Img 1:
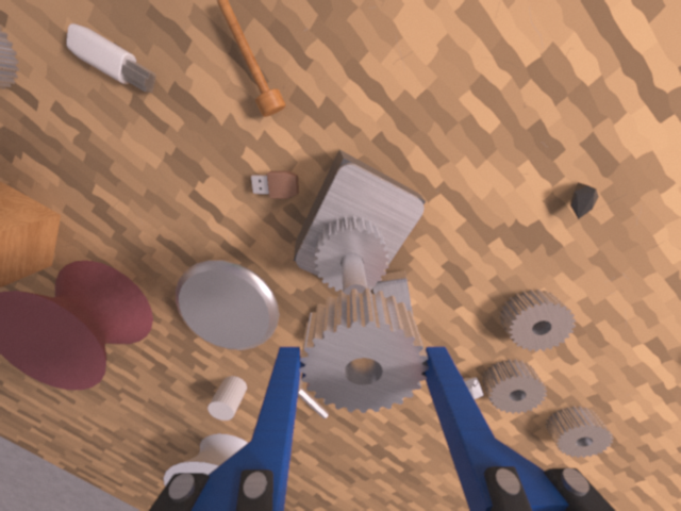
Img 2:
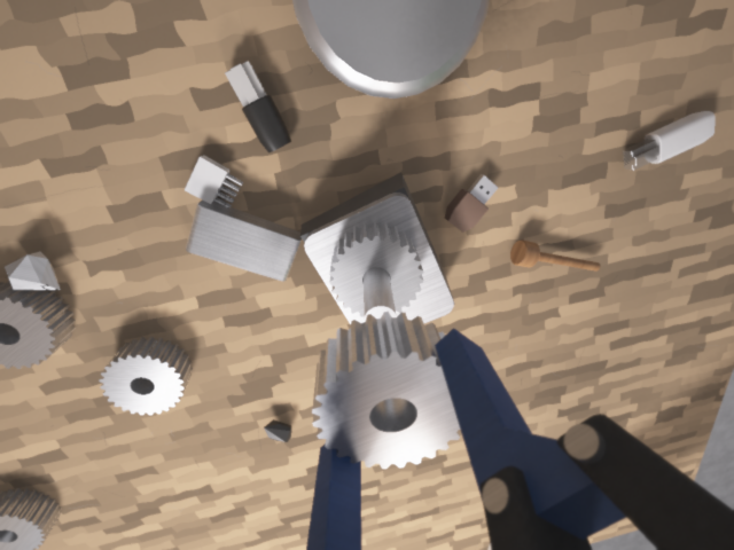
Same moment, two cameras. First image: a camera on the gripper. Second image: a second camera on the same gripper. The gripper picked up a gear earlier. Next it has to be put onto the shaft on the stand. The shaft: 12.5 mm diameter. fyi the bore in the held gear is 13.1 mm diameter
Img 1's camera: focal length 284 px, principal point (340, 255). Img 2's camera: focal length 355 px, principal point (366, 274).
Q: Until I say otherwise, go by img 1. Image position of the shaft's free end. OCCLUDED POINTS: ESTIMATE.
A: (355, 295)
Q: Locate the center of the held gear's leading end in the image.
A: (360, 334)
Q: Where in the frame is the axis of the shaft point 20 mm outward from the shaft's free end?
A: (359, 323)
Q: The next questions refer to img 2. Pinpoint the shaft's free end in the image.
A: (380, 320)
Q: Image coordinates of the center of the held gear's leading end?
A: (386, 369)
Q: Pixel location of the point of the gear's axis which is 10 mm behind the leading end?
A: (390, 393)
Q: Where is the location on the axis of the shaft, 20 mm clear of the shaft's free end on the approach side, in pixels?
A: (384, 354)
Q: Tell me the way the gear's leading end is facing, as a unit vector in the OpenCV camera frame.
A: [-0.06, -0.45, 0.89]
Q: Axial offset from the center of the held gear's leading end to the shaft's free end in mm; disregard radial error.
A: 27 mm
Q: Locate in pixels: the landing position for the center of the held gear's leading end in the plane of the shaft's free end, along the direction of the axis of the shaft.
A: (381, 320)
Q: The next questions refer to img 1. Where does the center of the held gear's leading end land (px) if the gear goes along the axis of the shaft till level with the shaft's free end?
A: (355, 294)
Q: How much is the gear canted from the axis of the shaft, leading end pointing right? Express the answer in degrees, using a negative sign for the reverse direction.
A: 2
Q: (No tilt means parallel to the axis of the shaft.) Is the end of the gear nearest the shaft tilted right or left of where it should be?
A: right
